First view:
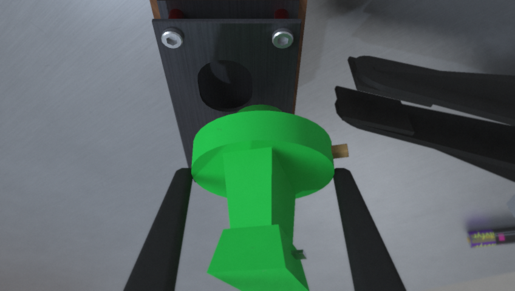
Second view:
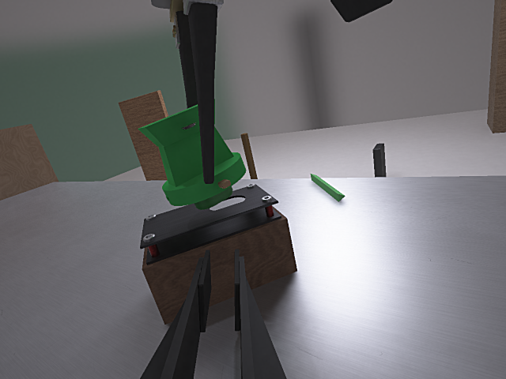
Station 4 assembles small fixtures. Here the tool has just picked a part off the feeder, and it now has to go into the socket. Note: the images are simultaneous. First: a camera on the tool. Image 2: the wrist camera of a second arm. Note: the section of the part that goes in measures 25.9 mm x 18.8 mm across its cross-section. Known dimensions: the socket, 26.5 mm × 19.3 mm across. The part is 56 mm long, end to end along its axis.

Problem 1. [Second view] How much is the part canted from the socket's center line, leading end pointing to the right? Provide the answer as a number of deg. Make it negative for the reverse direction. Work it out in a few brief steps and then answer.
Leading end at (215, 199)
50 mm back along its center line: (180, 123)
If it were straight, that would be at (192, 120)
The difference has a component of 12.4 px to the left
At about 1.78 px/mm, that's 12.4 / 1.78 = 7.0 mm
Its back end leans asin(7.0 / 50) = 8° that way, so its leading end points to the right
Answer: 8
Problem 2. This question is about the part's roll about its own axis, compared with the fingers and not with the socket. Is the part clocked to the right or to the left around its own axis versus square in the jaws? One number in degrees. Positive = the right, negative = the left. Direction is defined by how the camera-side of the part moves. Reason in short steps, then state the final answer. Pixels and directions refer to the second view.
Across its leading end, its midline runs from (198, 209) to (230, 190)
Square in the fingers, that would run from (197, 207) to (232, 191)
So it's rolled about 15° to the right
Answer: 15
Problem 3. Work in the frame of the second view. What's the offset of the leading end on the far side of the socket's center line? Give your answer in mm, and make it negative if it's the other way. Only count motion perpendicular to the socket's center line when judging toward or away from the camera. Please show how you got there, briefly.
The second view: leading end at (215, 199), socket at (227, 202)
The first view: leading end at (262, 123), socket at (225, 87)
Let g be the gap along the axis, d the offset away from the second view's camera, and s the offset to the right in the second view
s ≈ -7.1 mm
In the second view it looks 3.8 mm out along the axis: 0.94 g + 0.35 d + 0.01 s = 3.8
In the first view it looks 14.0 mm across the axis (right is positive): -1.0 d + 0.01 s = 14.0
Solving: g = 9.4 mm, d = -14.1 mm
Answer: -14.1
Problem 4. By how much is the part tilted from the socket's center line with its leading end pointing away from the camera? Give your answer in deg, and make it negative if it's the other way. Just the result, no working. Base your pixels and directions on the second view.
1
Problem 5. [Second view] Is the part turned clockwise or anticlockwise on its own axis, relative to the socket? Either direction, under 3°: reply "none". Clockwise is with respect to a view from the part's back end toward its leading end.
anticlockwise
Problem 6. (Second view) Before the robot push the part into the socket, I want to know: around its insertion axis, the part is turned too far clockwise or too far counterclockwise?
Too far counterclockwise
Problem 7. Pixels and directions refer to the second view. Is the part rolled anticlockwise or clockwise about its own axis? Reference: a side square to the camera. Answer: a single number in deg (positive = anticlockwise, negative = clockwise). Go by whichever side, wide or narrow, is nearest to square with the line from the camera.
17
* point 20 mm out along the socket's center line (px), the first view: (222, 131)
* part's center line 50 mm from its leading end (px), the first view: (264, 263)
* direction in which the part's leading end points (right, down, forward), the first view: [-0.01, -0.88, 0.47]
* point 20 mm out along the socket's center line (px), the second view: (219, 175)
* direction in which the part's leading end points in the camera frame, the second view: [0.34, 0.87, 0.36]
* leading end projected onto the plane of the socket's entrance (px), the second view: (218, 212)
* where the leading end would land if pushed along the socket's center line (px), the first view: (262, 104)
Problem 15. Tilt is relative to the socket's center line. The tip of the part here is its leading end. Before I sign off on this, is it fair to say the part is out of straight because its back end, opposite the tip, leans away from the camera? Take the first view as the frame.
Yes
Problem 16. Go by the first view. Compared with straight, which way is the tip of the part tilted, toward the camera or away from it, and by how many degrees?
Toward the camera, 8°
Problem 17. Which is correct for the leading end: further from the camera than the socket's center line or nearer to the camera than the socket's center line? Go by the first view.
further
